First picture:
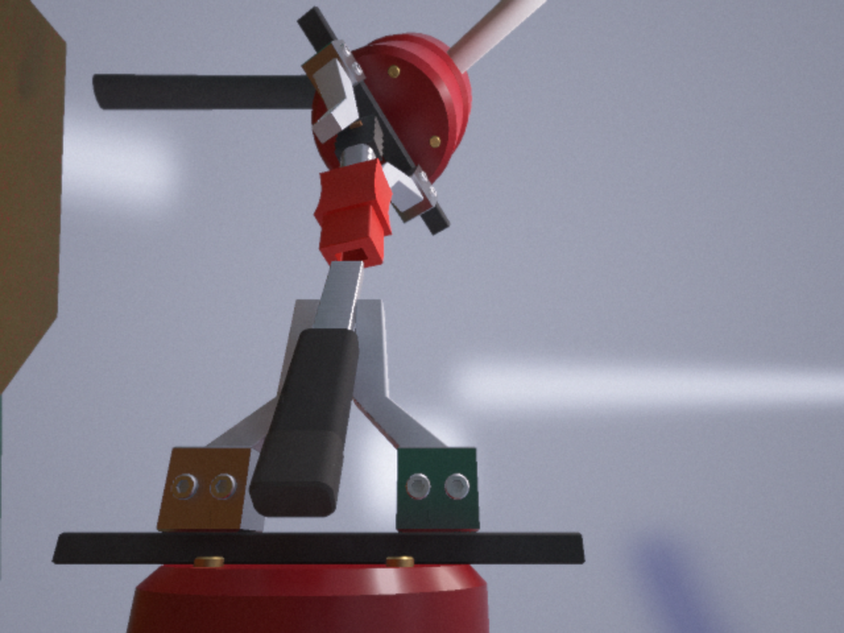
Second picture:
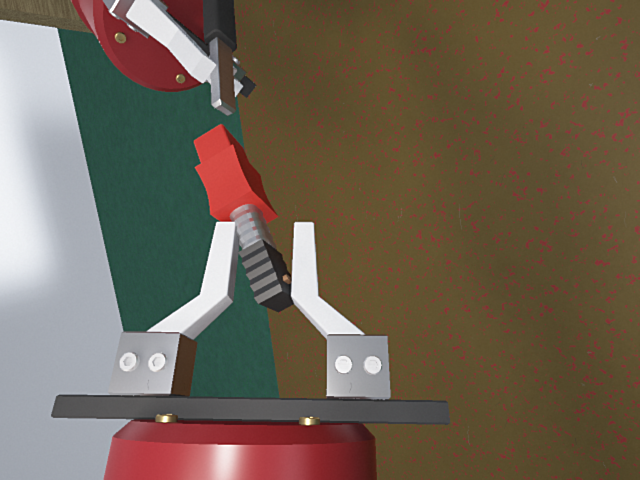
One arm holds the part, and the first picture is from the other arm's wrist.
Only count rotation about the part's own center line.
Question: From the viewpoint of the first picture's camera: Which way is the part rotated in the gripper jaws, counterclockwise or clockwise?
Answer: Clockwise
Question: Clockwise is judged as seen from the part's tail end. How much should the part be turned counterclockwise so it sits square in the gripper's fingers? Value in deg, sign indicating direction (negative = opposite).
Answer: -19
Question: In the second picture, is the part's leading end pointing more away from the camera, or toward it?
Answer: Away
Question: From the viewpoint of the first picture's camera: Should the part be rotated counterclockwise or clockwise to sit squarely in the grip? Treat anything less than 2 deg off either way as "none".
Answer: Counterclockwise
